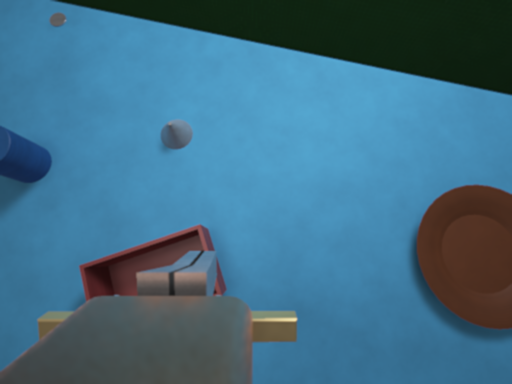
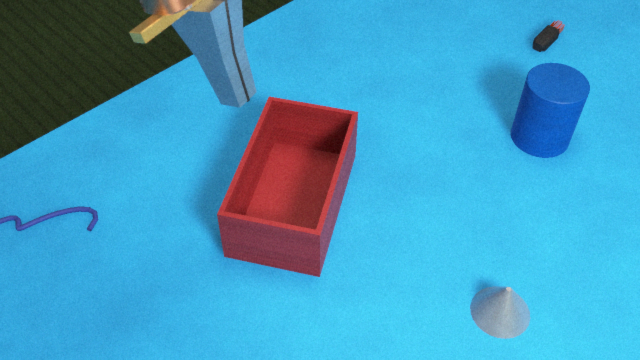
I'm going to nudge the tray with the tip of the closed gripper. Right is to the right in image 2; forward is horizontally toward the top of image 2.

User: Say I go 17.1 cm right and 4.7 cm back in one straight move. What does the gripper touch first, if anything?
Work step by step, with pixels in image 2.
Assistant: Path of the gripper's tip: [239, 99] to [568, 163]
Height above the table: 18.3 cm to 18.3 cm
Nothing is in the way.
Answer: Nothing
